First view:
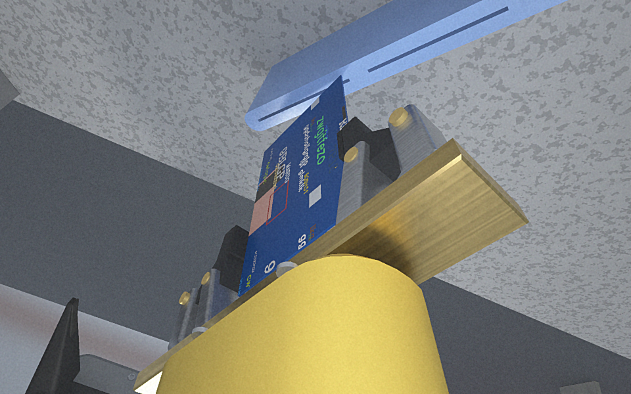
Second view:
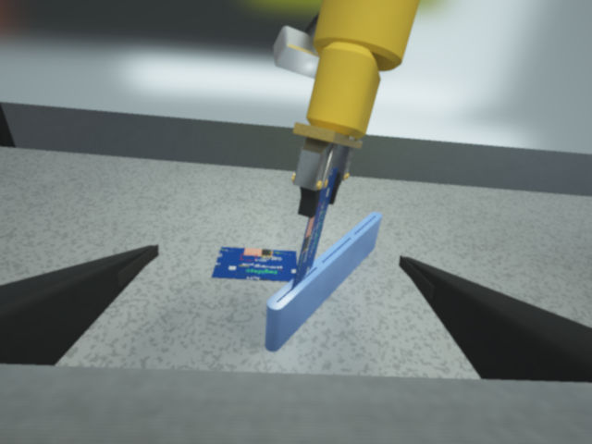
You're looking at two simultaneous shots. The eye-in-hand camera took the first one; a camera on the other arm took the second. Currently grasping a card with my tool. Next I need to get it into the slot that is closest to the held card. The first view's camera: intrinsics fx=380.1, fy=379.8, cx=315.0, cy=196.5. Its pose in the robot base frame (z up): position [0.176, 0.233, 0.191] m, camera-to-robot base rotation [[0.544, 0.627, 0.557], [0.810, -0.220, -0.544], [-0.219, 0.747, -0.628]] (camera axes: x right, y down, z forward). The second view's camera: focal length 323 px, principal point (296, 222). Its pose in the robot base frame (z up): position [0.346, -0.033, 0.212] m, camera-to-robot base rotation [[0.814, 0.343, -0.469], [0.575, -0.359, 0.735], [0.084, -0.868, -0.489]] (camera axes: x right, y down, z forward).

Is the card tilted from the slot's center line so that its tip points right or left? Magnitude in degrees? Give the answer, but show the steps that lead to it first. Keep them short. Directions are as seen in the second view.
Tip at (302, 277)
50 mm back along its center line: (318, 216)
If it were straight, that would be at (309, 221)
The difference has a component of 8.4 px right
At about 1.4 px/mm, that's 8.4 / 1.4 = 6.0 mm
Its tail end leans asin(6.0 / 50) = 7° that way, so its tip points left
=> Left, 7°
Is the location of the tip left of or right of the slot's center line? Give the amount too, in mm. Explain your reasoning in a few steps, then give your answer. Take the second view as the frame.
Tip at (302, 277), slot at (298, 283)
Gap along the axis ≈ 7.4 mm
Pushed straight in, it lands at (301, 285)
Its miss has a component of 3.6 px right
Scale that way ≈ 1.27 px/mm
Offset = 3.6 / 1.27 = 2.8 mm
=> Right, 2.8 mm
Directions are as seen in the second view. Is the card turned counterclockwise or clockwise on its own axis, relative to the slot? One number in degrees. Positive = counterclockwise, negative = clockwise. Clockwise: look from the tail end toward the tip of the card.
+15
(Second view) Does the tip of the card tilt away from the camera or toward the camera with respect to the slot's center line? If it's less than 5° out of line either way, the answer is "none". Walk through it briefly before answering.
If it were straight, the card would be seen about 51° from end-on
It's seen about 66° from end-on
Its tail end leans 66 - 51 = 15° away from the camera, so its tip points toward the camera
=> Toward
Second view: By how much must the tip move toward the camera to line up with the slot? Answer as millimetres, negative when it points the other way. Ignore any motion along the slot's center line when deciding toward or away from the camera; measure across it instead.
-1.5
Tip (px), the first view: (300, 116)
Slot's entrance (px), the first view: (300, 102)
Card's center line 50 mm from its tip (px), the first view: (296, 181)
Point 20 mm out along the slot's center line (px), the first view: (289, 128)
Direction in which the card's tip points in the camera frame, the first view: [0.00, -0.64, 0.76]
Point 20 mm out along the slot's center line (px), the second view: (300, 263)
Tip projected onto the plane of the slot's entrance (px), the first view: (304, 106)
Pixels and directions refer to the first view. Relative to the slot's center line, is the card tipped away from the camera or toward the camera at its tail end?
Toward
